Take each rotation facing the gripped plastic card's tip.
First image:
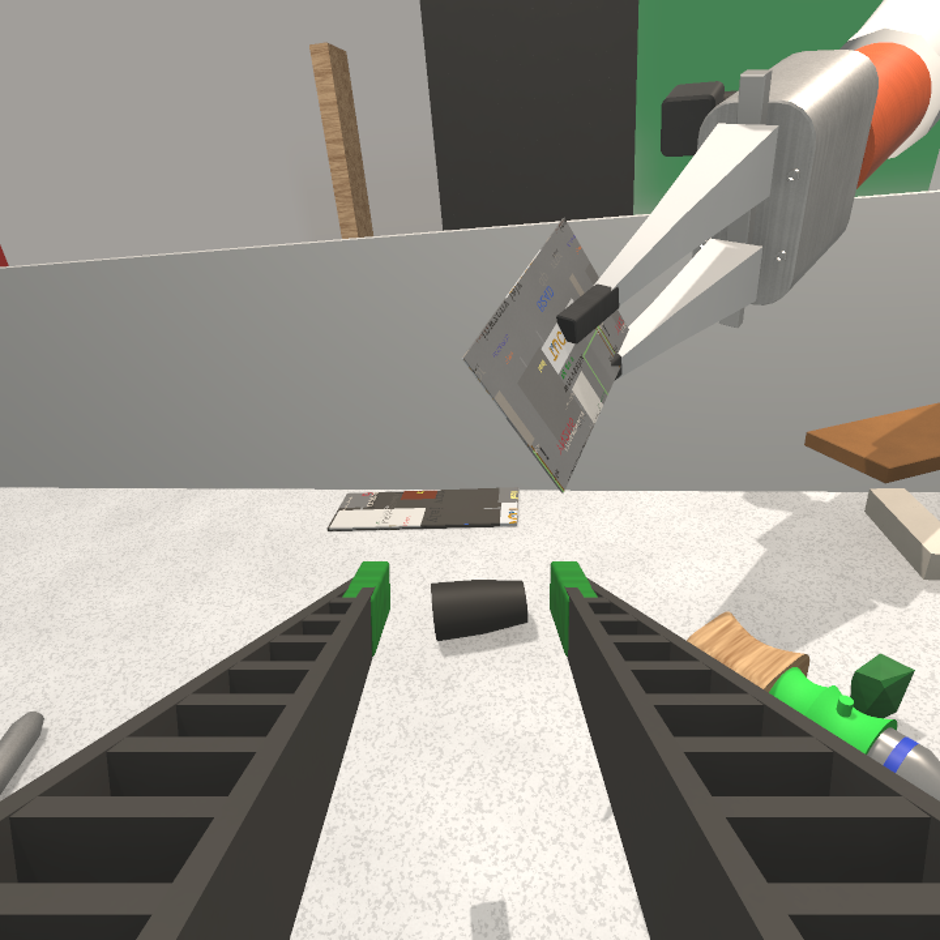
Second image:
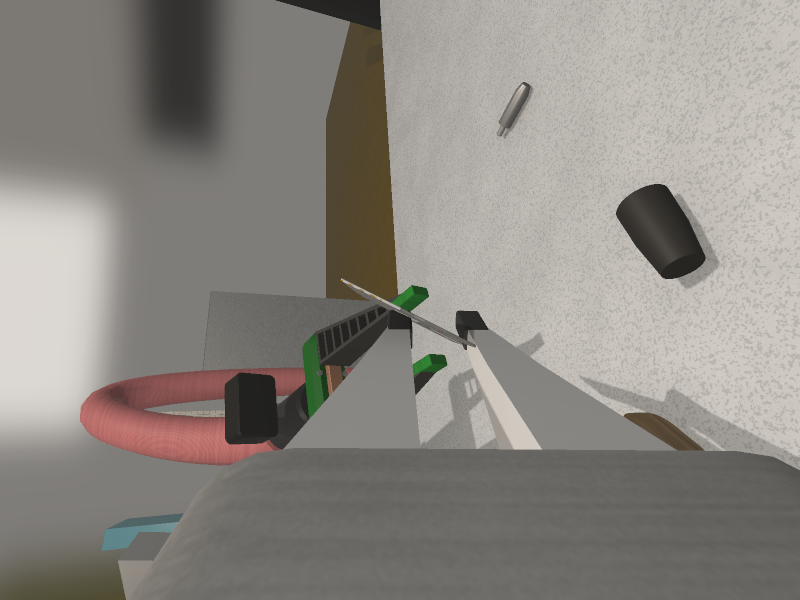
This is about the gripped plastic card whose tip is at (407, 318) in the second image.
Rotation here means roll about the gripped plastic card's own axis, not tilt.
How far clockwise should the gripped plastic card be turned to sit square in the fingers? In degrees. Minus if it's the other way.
26.0
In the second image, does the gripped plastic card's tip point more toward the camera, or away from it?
Away
